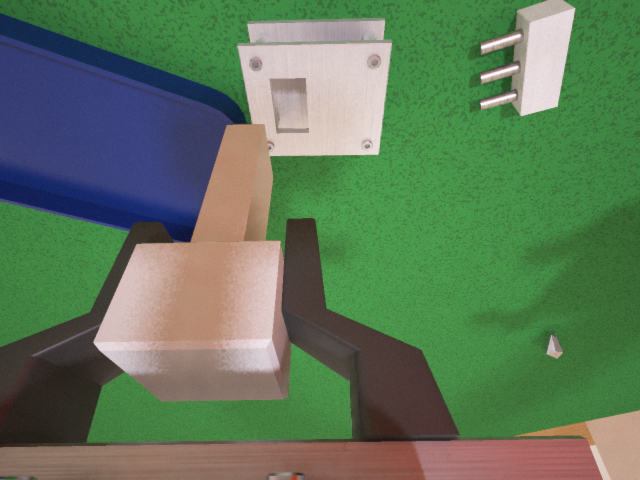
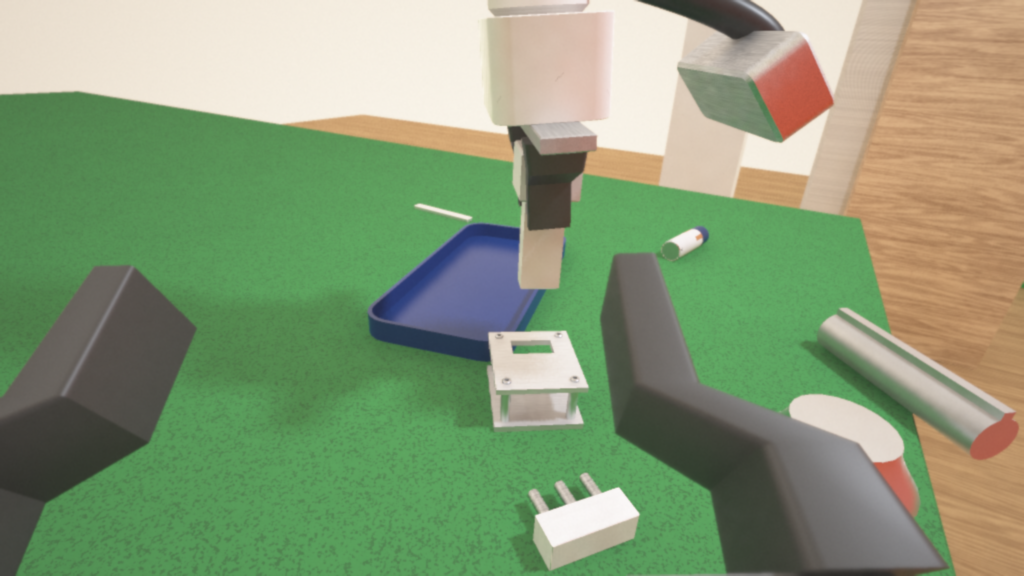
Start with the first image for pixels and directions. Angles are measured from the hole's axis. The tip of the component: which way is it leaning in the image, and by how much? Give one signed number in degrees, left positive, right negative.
2°
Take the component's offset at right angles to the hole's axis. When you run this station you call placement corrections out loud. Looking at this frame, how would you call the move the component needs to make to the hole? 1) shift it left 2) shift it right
2
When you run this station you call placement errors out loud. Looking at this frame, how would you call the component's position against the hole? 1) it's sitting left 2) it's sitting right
1
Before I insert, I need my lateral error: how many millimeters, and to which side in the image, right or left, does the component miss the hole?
10 mm, left
